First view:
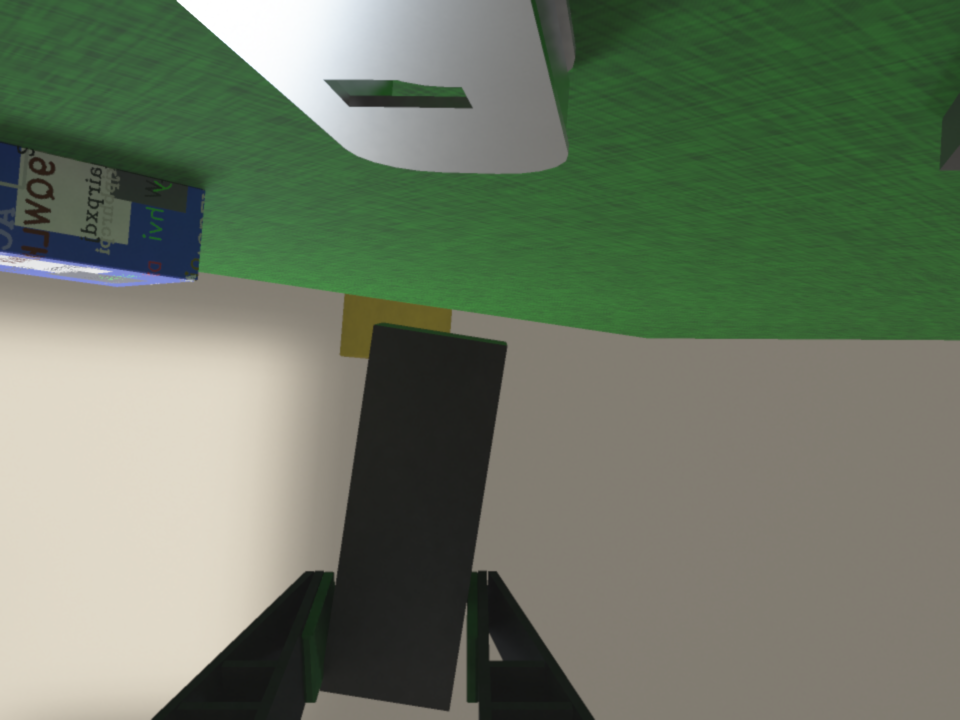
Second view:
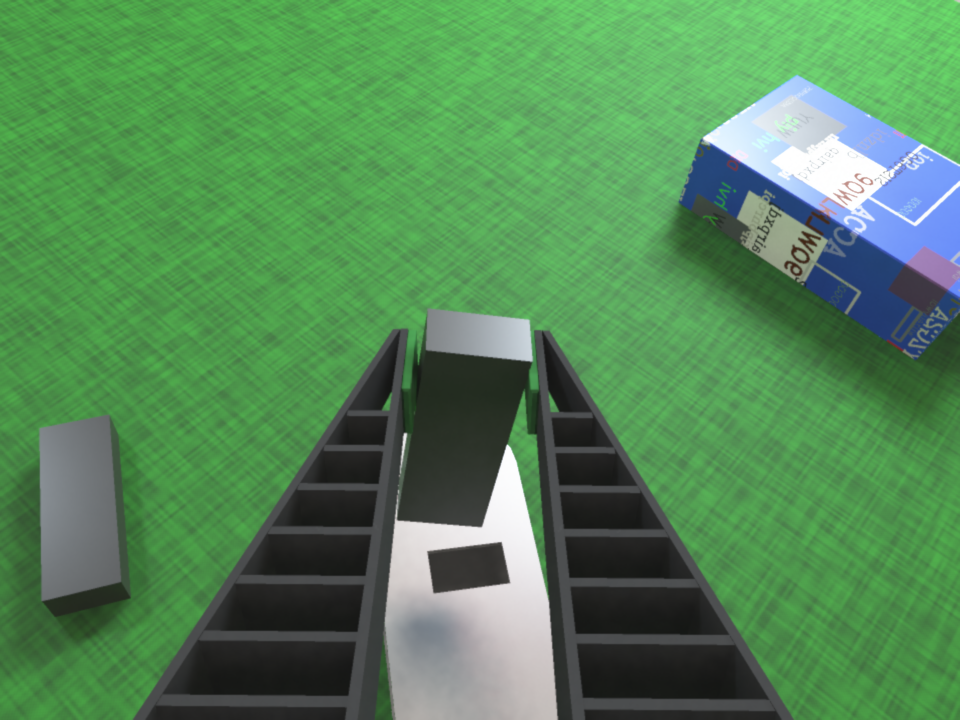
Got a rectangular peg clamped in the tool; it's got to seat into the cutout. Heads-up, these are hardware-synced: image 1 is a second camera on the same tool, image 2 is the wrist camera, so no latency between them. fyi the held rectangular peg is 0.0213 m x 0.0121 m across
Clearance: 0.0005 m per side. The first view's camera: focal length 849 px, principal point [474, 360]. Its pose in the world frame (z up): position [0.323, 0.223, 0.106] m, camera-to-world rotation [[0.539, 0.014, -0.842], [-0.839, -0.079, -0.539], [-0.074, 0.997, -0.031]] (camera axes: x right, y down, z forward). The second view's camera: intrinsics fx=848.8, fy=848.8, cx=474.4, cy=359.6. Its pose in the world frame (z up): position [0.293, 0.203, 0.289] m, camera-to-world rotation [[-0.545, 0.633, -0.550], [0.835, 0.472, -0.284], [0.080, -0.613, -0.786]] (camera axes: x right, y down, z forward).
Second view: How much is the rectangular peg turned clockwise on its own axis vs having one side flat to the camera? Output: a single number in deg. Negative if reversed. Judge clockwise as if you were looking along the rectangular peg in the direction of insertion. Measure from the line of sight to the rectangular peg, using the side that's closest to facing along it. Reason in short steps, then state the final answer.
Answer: Across its tip, its midline runs from [397, 500] to [481, 507]
Square to the camera, that would run from [398, 494] to [481, 513]
So it's rolled about 10° anticlockwise
Final answer: -10

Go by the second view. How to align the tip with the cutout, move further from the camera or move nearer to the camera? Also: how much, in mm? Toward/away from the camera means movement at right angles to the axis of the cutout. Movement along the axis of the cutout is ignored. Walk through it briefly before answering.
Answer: The second view: tip at [440, 503], cutout at [468, 567]
The first view: tip at [442, 333], cutout at [400, 94]
Let g be the gap along the axis, d the offset away from the second view's camera, and s the offset to the right in the second view
s ≈ -9.9 mm
In the second view it looks 14.0 mm out along the axis: 0.42 g + 0.91 d + 0.04 s = 14.0
In the first view it looks 36.6 mm out along the axis: 0.95 g + 0.32 d = 36.6
Solving: g = 39.3 mm, d = -2.3 mm
Final answer: 2.3 mm further

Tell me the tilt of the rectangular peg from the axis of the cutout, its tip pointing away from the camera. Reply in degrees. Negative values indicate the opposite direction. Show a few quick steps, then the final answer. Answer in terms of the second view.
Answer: If it were straight, the rectangular peg would be seen about 28° from end-on
It's seen about 35° from end-on
Its tail end leans 35 - 28 = 7° further from the camera, so its tip points nearer to the camera
Final answer: -7

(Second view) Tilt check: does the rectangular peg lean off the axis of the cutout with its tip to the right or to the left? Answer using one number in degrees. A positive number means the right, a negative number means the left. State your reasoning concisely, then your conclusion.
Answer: Tip at [440, 503]
50 mm back along its center line: [471, 368]
If it were straight, that would be at [451, 387]
The difference has a component of 16.7 px to the right
At about 4.81 px/mm, that's 16.7 / 4.81 = 3.5 mm
Its tail end leans asin(3.5 / 50) = 4° that way, so its tip points to the left
Final answer: -4

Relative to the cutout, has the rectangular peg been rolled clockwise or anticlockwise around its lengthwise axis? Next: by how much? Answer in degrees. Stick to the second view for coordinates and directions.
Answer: 10 deg clockwise

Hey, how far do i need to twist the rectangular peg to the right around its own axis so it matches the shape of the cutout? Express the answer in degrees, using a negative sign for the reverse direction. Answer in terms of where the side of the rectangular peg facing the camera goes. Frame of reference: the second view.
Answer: 10
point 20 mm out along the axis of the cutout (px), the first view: [391, 213]
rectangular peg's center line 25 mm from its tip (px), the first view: [419, 481]
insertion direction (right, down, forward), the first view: [0.07, -1.00, 0.03]
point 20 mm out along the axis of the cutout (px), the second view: [473, 536]
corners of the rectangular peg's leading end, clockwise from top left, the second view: [399, 480], [481, 487], [482, 527], [396, 520]
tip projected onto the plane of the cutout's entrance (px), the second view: [433, 569]
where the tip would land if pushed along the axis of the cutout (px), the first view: [460, 96]
